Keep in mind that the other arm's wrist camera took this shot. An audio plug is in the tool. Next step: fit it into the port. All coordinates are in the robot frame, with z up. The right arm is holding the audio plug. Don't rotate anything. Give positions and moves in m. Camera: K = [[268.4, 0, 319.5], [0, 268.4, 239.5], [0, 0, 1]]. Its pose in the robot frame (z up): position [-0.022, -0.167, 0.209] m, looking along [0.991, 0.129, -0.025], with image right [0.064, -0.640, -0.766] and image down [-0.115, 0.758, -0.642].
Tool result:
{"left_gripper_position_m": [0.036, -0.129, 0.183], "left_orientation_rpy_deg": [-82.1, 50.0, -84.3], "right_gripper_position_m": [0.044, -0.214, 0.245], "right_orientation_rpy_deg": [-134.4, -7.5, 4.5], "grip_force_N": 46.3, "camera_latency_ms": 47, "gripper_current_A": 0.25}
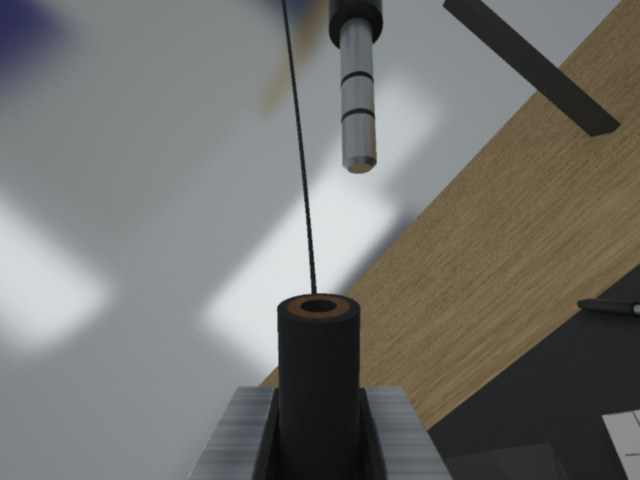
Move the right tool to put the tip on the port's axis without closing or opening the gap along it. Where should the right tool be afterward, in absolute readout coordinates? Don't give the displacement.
[0.043, -0.209, 0.251]
